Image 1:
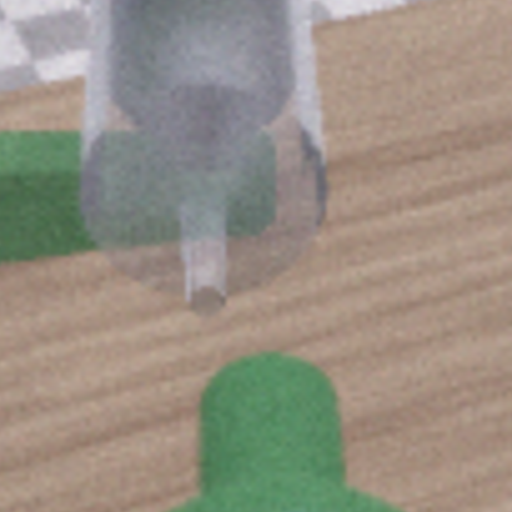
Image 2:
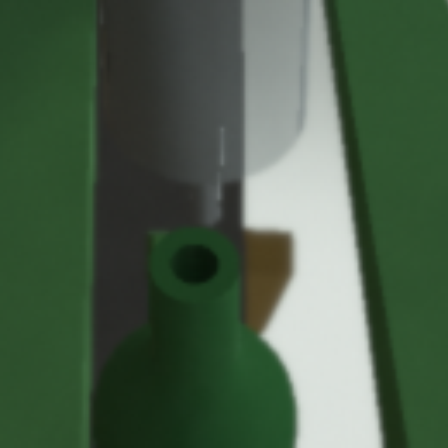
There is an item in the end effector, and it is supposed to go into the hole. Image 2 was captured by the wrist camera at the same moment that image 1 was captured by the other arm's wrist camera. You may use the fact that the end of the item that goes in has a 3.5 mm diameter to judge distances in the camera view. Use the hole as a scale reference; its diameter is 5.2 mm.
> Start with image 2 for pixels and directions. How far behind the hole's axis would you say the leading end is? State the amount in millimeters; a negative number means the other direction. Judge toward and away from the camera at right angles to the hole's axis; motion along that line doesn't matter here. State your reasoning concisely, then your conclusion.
Image 2: leading end at (205, 215), hole at (194, 263)
Image 1: leading end at (206, 302), hole at (268, 410)
Let g be the gap along the axis, d the offset away from image 2's camera, and s the offset to the right in image 2
s ≈ 1.1 mm
In image 2 it looks 4.6 mm out along the axis: 0.62 g + 0.78 d = 4.6
In image 1 it looks -4.1 mm across the axis (right is positive): 1.0 d + 0.01 s = -4.1
Solving: g = 12.6 mm, d = -4.1 mm
Answer: -4.1
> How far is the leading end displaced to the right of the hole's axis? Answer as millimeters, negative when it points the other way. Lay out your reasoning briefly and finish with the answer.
Leading end at (205, 215), hole at (194, 263)
Gap along the axis ≈ 12.6 mm
Pushed straight in, it lands at (204, 296)
Its miss has a component of 10.1 px to the right
Scale that way ≈ 9.41 px/mm
Offset = 10.1 / 9.41 = 1.1 mm
Answer: 1.1
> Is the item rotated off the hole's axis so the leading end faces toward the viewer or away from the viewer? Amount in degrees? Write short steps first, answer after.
If it were straight, the item would be seen about 40° from end-on
It's seen about 40° from end-on
Its back end leans 40 - 40 = 0°
Answer: 0°
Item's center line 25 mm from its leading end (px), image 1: (202, 137)
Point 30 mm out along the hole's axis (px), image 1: (255, 192)
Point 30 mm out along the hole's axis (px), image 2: (194, 61)
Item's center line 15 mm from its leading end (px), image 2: (205, 110)
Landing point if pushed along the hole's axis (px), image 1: (208, 400)
